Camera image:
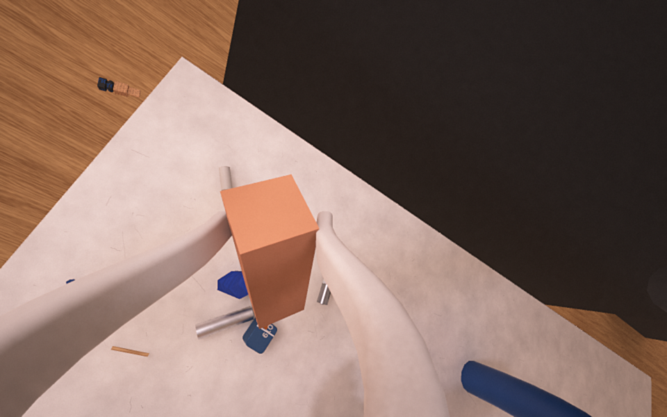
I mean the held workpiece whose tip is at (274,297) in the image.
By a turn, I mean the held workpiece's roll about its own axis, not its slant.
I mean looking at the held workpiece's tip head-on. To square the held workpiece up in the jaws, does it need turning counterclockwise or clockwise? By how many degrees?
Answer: counterclockwise, 26°
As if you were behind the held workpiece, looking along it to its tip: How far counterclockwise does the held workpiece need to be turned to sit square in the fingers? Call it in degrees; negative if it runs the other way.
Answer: -26
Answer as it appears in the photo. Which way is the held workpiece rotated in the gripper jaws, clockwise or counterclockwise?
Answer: counterclockwise
